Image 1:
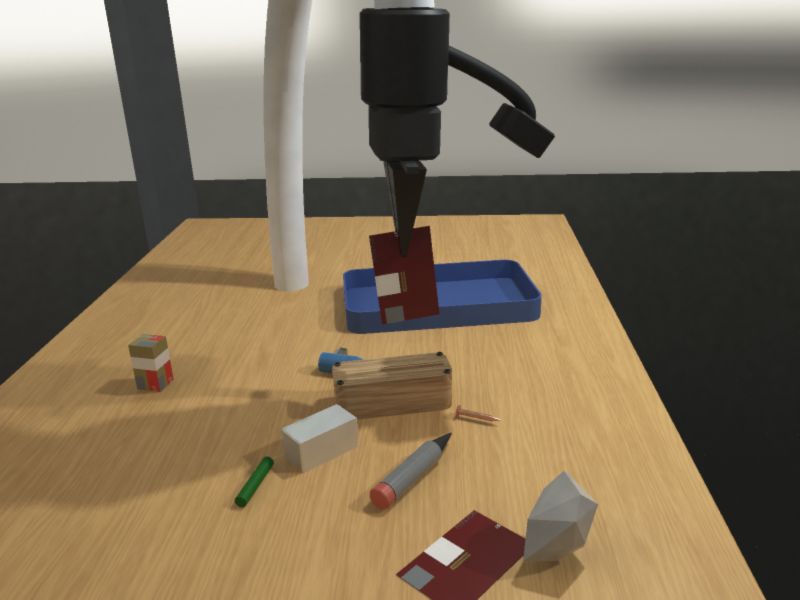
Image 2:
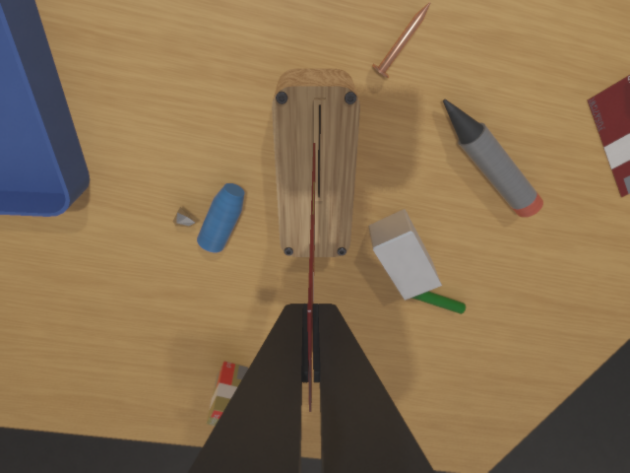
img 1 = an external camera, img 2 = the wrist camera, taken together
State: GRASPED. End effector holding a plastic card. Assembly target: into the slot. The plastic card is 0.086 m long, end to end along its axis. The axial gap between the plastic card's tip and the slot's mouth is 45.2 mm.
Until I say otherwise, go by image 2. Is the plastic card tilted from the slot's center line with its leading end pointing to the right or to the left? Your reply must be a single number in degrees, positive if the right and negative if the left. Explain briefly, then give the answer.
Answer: Leading end at (314, 196)
50 mm back along its center line: (312, 277)
If it were straight, that would be at (314, 268)
The difference has a component of 2.7 px to the left
At about 2.81 px/mm, that's 2.7 / 2.81 = 1.0 mm
Its back end leans asin(1.0 / 50) = 1° that way, so its leading end points to the right
Final answer: 1
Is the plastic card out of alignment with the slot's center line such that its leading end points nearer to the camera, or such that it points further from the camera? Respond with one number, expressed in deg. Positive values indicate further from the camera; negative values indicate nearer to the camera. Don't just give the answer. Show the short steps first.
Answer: If it were straight, the plastic card would be seen about 30° from end-on
It's seen about 35° from end-on
Its back end leans 35 - 30 = 5° further from the camera, so its leading end points nearer to the camera
Final answer: -5
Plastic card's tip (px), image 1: (410, 319)
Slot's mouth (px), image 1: (412, 364)
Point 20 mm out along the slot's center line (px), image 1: (412, 345)
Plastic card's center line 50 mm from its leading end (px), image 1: (404, 268)
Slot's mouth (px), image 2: (319, 154)
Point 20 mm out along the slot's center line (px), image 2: (319, 171)
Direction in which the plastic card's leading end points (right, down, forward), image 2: [0.01, -0.66, 0.75]
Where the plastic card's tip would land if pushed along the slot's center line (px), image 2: (313, 155)
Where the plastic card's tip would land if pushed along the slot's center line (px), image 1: (412, 362)
